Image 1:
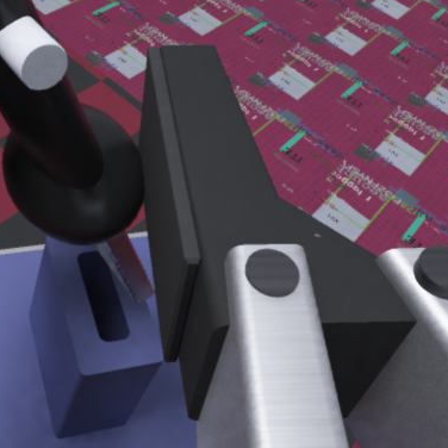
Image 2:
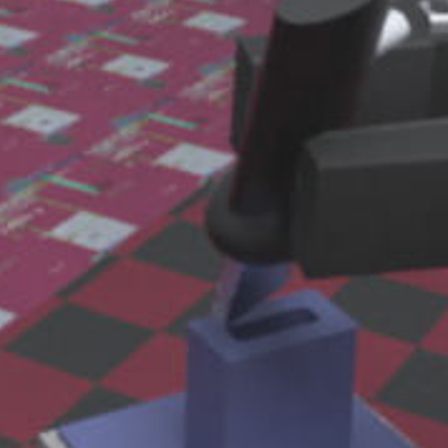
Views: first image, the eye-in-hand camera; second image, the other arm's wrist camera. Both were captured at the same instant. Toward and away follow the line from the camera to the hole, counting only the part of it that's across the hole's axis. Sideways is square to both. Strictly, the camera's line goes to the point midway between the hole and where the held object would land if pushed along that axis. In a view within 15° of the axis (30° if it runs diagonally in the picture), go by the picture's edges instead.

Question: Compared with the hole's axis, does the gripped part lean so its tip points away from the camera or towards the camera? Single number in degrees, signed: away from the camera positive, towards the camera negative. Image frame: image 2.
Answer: 27
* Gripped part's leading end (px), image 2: (250, 298)
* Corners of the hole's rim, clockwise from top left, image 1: (75, 253), (103, 249), (132, 338), (101, 343)
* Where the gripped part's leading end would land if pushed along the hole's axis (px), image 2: (249, 316)
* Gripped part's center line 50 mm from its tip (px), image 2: (302, 121)
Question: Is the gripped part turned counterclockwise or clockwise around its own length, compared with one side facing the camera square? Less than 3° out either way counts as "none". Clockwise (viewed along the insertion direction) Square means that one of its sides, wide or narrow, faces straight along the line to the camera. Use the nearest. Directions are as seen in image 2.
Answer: Clockwise
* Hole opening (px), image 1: (102, 293)
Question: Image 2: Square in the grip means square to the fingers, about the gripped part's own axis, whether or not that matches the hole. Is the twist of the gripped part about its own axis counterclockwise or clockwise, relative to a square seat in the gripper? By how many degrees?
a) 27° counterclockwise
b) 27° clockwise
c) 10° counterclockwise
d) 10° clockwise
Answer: a
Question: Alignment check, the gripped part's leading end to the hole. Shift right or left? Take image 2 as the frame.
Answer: Right
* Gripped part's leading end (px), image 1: (124, 268)
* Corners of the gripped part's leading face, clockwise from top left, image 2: (211, 312), (273, 270), (287, 284), (226, 327)
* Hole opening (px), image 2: (272, 323)
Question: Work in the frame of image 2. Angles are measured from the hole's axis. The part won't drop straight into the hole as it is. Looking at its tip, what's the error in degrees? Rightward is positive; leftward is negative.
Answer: -8°
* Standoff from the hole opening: 3.6 mm
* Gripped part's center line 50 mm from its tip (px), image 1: (16, 66)
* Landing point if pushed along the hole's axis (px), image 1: (120, 279)
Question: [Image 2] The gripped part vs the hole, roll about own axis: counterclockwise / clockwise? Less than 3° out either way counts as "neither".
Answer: Counterclockwise
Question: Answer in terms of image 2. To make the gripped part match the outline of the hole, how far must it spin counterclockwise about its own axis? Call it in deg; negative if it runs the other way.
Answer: -14
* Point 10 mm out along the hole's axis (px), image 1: (113, 263)
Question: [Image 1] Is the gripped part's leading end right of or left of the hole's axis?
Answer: Right
